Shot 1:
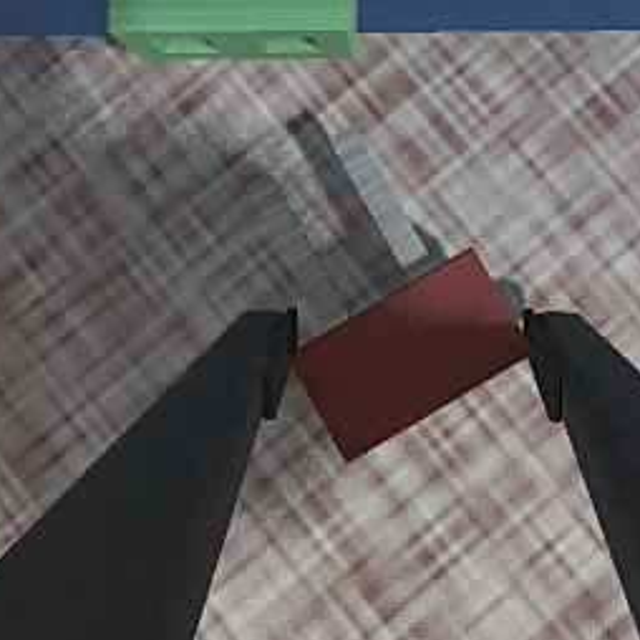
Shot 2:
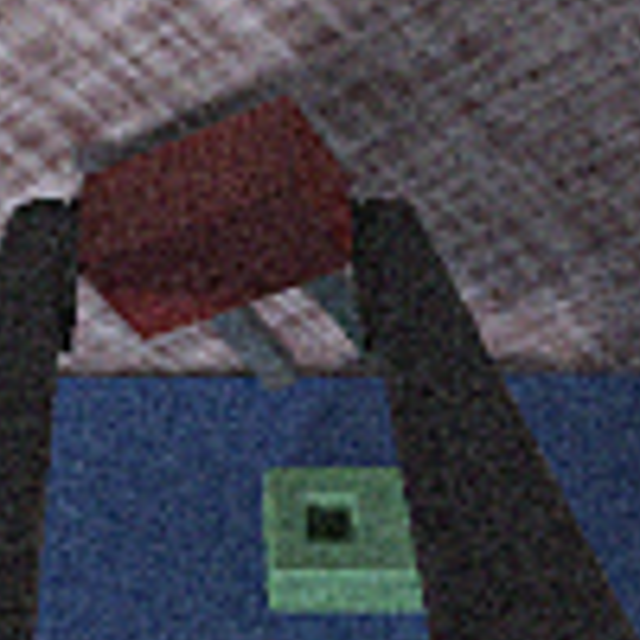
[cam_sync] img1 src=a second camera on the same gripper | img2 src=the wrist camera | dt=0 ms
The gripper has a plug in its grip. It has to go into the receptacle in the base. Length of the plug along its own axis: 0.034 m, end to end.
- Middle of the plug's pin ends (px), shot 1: (300, 158)
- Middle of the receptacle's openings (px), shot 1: (237, 46)
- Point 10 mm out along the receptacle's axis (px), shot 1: (235, 133)
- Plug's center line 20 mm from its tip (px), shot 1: (380, 298)
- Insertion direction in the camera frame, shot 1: [0.00, -0.99, 0.14]
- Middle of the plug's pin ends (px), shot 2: (330, 359)
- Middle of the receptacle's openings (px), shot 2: (383, 517)
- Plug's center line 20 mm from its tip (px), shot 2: (247, 260)
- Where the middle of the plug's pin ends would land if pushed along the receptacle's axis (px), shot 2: (324, 416)
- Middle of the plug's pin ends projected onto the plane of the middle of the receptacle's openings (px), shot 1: (301, 71)
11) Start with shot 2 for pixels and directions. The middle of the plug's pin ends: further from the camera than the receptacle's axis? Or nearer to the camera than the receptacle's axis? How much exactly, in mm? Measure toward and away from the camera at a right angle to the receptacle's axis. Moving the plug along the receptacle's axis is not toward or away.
12.7 mm further
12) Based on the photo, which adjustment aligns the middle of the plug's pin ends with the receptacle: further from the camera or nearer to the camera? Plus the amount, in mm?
12.7 mm nearer
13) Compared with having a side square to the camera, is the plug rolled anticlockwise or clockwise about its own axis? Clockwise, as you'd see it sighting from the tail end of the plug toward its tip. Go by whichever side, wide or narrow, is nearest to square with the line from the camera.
Clockwise
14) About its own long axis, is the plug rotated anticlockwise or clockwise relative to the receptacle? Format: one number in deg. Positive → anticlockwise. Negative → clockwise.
-1
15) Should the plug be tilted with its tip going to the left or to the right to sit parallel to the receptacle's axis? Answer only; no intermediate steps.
Left
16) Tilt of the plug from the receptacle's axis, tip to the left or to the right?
Right
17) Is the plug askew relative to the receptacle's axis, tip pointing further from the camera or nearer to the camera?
Further
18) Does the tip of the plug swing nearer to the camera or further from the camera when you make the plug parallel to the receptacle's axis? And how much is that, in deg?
7° nearer
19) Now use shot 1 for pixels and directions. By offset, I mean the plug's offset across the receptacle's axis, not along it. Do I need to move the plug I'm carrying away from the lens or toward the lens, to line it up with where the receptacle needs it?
I need to move it toward the lens.
